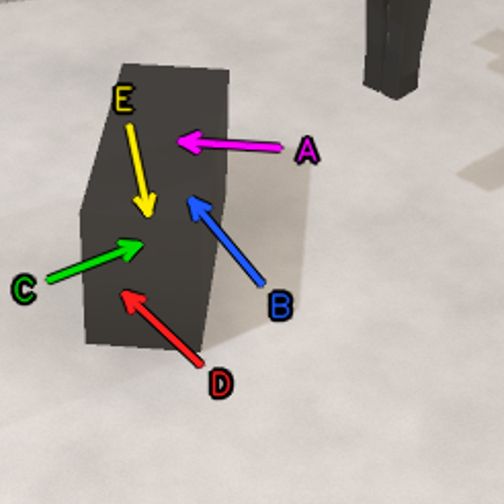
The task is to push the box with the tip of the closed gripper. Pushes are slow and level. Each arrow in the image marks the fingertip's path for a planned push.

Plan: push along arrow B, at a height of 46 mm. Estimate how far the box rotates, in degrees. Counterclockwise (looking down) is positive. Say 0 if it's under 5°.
-17
